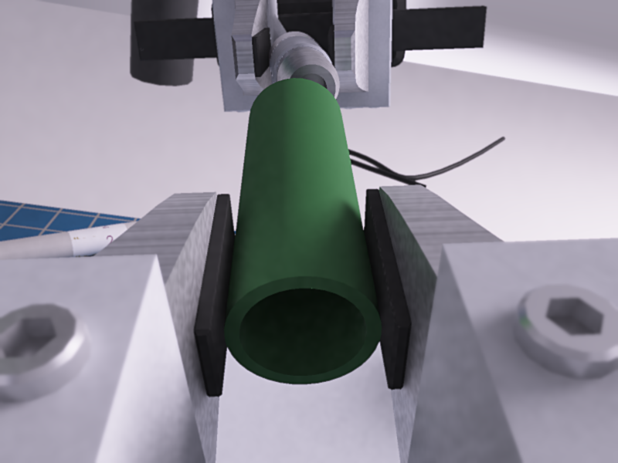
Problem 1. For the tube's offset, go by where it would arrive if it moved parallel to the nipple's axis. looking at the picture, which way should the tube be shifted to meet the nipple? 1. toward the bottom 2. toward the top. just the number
2
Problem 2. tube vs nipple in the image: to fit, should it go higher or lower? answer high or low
high
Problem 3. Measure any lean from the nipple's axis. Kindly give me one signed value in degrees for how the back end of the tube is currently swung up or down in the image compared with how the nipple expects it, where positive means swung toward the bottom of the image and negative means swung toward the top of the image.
+12°
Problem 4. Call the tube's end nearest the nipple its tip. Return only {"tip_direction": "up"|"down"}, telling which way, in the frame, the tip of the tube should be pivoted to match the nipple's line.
{"tip_direction": "down"}
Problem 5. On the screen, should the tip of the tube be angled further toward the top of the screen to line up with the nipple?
No
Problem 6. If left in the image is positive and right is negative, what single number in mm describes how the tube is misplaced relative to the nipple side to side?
+5.0 mm
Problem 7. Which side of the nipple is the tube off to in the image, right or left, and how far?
Left, 5.0 mm
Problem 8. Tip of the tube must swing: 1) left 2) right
1
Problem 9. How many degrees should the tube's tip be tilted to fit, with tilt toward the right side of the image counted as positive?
-4°
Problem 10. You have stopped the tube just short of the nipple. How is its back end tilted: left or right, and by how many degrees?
Left, 4°
